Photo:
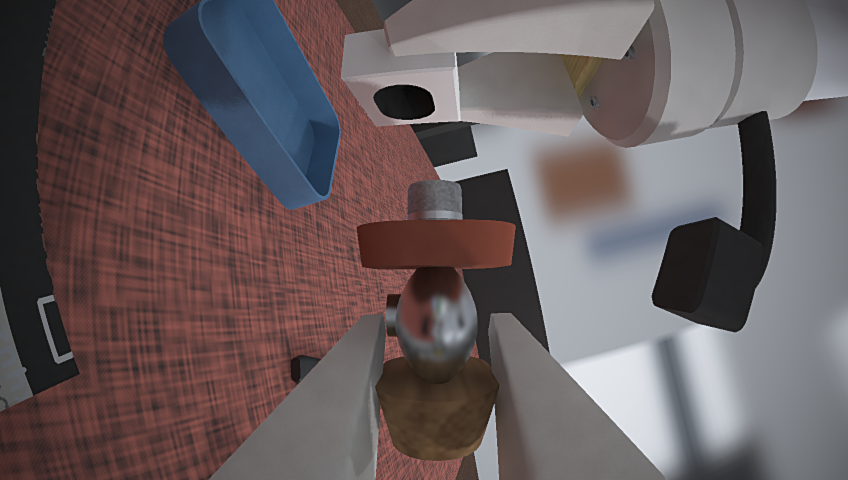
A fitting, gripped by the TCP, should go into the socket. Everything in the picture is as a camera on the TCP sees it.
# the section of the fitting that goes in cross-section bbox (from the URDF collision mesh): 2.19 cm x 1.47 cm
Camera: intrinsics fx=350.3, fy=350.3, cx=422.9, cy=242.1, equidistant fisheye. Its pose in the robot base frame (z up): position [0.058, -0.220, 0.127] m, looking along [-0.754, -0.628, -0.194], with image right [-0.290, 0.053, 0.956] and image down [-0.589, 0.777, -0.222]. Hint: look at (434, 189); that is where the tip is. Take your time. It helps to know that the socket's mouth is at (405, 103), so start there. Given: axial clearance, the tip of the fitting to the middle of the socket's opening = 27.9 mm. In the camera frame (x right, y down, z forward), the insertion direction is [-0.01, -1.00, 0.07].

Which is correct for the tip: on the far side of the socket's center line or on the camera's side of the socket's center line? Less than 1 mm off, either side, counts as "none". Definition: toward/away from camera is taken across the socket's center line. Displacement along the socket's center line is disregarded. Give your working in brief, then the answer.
Tip at (434, 189), socket at (405, 103)
Gap along the axis ≈ 27.9 mm
Pushed straight in, it lands at (432, 101)
Its miss has a component of 2.5 px towards the camera
Scale that way ≈ 1.44 px/mm
Offset = 2.5 / 1.44 = 1.7 mm
=> Camera's side

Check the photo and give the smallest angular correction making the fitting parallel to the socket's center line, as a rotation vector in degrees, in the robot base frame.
[-1, 0, 2]

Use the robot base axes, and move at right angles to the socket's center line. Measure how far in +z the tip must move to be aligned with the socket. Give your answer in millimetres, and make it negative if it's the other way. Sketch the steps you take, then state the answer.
Move right ≈ -8.4 mm, along [-0.29, 0.04, 0.96]
Move away from the camera ≈ 1.7 mm, along [-0.79, -0.57, -0.22]
z: -8.4 × 0.96 + 1.7 × -0.22 = -8.4 mm
=> -8.4

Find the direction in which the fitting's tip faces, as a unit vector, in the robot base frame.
[0.52, -0.83, 0.19]

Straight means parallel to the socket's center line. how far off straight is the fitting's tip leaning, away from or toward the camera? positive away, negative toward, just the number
+2°

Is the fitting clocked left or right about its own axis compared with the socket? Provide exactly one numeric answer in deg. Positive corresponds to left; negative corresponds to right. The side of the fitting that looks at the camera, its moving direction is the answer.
-8
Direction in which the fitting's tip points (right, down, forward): [-0.01, -1.00, 0.10]
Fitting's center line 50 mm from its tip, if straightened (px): (435, 366)
